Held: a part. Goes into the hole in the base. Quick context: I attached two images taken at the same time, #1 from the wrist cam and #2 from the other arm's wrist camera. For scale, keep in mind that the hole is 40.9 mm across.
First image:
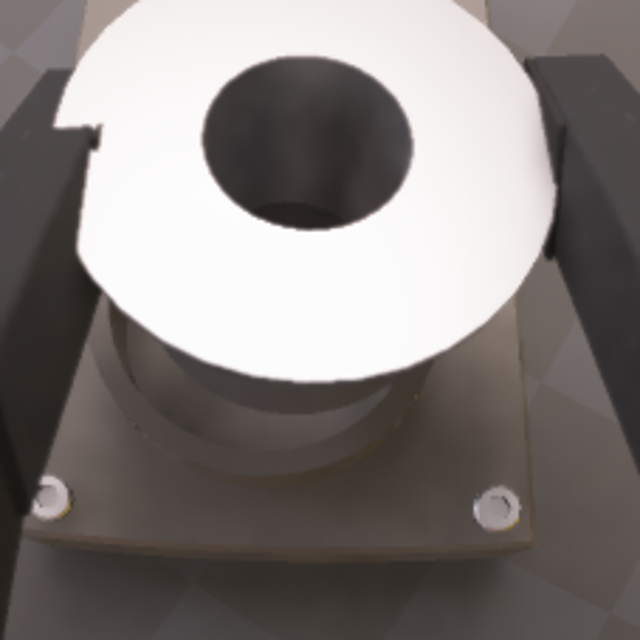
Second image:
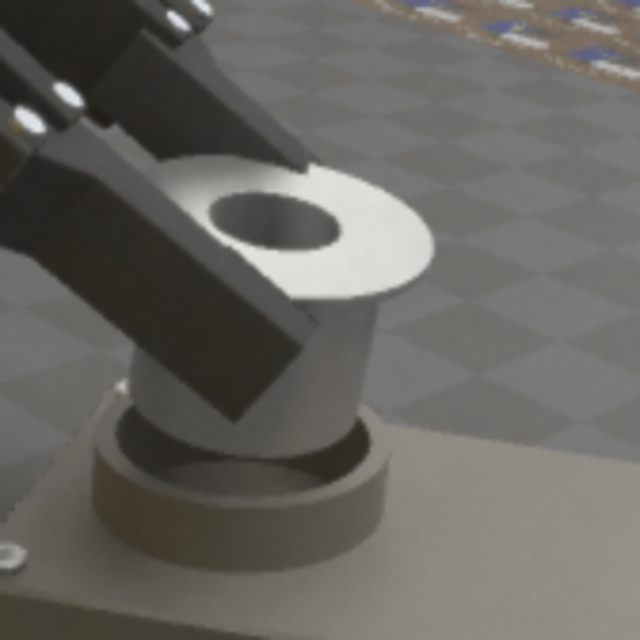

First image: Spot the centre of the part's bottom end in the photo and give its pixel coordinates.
(291, 274)

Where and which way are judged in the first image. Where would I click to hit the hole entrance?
(263, 299)

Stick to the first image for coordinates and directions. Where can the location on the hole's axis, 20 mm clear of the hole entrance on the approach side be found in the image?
(258, 242)

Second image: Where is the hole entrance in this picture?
(244, 434)

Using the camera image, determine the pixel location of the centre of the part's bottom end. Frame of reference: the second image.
(244, 393)

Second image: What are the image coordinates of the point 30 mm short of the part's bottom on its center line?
(274, 222)

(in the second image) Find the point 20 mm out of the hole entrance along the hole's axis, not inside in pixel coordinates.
(253, 319)

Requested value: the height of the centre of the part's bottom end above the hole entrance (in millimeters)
9 mm

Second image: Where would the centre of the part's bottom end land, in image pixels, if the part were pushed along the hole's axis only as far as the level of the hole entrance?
(240, 444)

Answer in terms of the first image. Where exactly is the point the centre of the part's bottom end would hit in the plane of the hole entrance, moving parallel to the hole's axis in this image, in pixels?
(291, 297)

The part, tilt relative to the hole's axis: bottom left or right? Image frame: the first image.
Left

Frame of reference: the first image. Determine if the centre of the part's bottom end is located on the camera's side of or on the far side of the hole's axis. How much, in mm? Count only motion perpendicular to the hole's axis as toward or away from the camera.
0 mm

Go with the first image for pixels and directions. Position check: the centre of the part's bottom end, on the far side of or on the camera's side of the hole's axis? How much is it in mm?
0 mm

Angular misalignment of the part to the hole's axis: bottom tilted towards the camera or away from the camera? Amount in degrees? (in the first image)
Towards, 6°

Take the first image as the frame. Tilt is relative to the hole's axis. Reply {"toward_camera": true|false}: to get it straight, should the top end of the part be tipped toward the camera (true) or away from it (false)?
{"toward_camera": true}

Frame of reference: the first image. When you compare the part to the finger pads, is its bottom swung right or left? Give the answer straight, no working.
Left

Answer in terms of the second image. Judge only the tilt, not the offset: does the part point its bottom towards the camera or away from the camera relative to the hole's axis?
Away
